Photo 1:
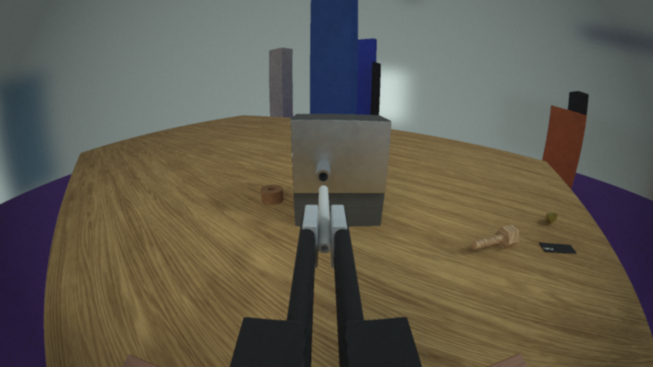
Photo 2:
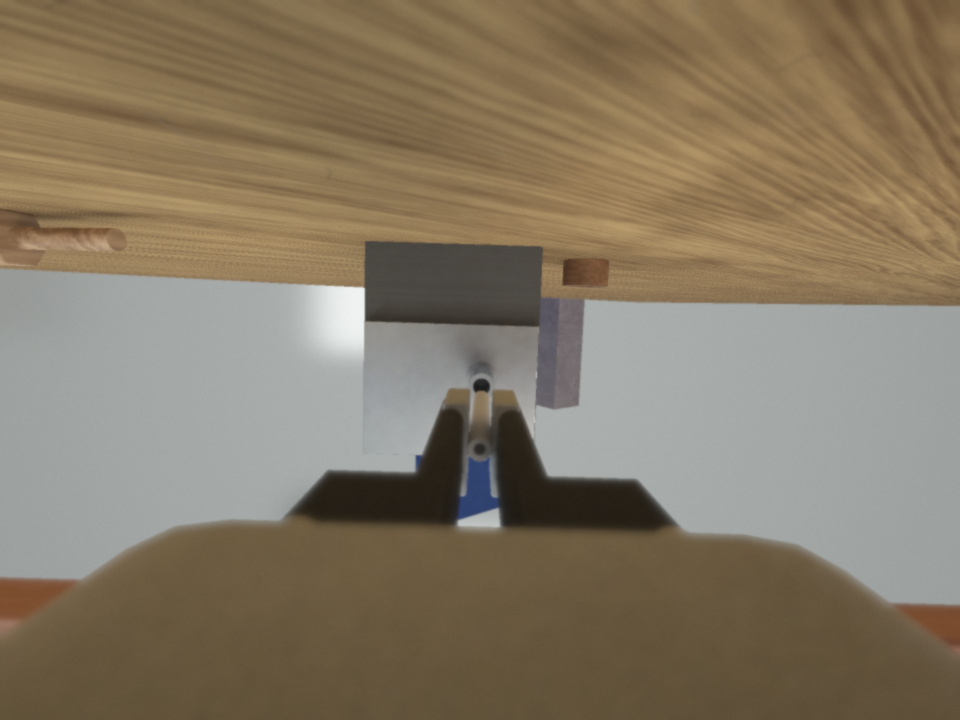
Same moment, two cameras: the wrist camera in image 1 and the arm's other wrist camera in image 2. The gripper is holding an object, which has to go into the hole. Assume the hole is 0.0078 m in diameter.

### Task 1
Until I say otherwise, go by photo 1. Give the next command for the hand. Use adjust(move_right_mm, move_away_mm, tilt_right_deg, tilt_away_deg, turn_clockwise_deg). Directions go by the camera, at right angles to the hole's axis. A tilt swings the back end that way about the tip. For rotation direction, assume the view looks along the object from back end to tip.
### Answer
adjust(-0.1, 0.3, 0, 0, 0)
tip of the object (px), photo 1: (323, 189)
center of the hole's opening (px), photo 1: (323, 176)
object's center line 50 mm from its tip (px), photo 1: (324, 228)
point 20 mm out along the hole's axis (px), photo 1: (323, 186)
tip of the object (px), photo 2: (481, 398)
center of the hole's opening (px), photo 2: (481, 386)
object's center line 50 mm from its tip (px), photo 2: (480, 432)
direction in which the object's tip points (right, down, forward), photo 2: [0.01, -0.11, 0.99]
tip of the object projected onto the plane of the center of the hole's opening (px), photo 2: (481, 387)
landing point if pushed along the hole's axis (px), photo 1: (323, 176)
